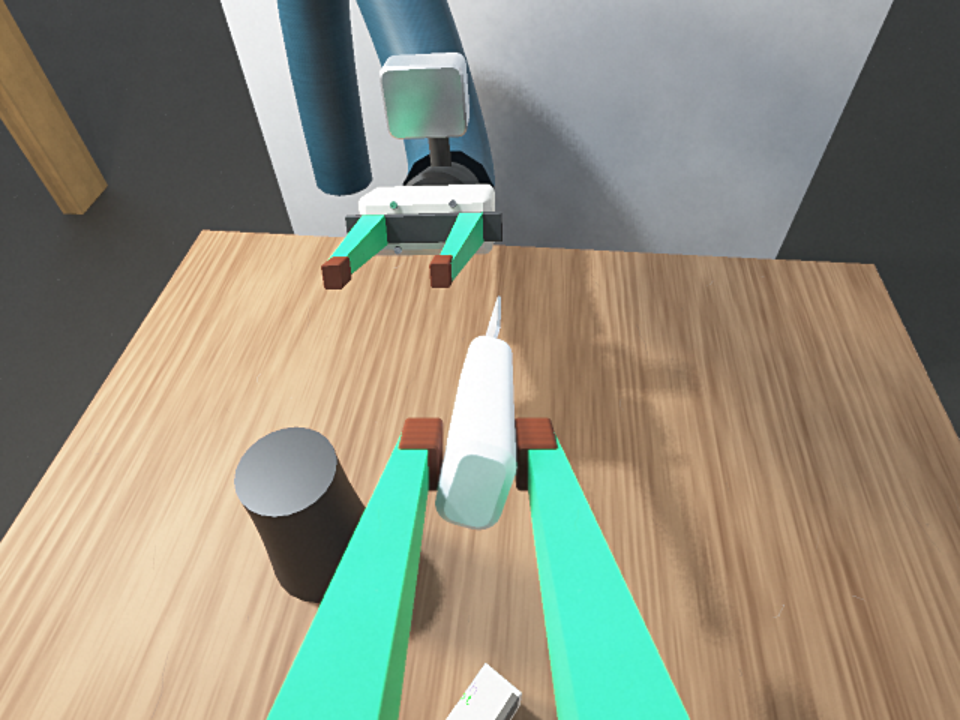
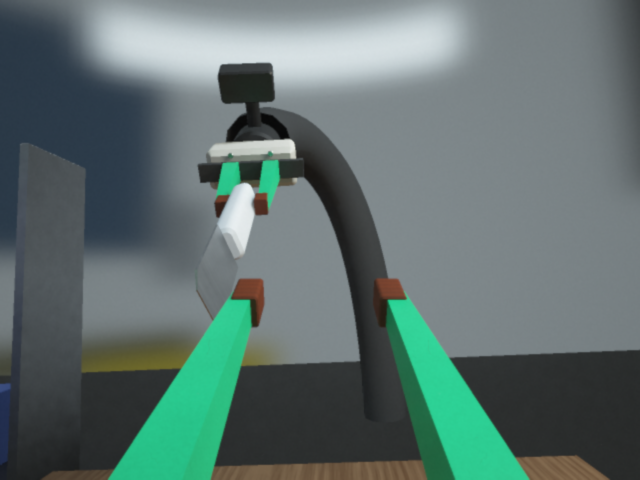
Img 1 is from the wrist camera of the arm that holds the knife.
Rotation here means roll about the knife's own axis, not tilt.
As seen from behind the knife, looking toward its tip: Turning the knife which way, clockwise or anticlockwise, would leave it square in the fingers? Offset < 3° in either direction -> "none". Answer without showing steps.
anticlockwise

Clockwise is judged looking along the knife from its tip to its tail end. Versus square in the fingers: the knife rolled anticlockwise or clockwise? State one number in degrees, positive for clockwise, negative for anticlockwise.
-16.3

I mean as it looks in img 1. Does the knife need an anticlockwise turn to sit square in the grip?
yes
